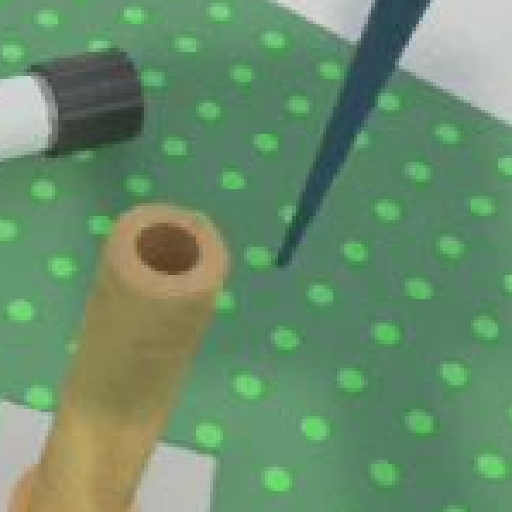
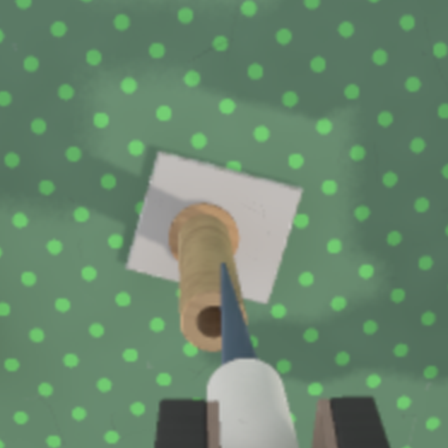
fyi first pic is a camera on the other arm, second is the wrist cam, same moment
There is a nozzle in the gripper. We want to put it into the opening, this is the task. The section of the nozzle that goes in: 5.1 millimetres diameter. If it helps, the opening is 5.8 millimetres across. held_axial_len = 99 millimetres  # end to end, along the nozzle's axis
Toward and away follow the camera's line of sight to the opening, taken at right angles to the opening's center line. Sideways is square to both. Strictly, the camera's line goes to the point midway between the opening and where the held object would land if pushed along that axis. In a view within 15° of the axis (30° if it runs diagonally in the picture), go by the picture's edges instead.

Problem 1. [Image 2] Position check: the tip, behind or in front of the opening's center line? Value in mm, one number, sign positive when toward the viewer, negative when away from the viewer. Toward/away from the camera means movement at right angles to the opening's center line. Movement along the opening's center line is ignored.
9.5
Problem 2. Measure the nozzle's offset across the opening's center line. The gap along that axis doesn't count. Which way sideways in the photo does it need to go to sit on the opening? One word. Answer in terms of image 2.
left
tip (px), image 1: [280, 264]
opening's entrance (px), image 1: [168, 248]
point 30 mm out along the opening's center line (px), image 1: [256, 1]
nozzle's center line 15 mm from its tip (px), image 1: [332, 153]
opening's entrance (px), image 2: [213, 321]
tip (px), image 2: [223, 265]
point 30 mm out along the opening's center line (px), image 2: [222, 396]
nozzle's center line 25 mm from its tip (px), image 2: [232, 318]
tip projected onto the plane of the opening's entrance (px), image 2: [223, 265]
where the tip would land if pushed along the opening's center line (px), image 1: [280, 265]
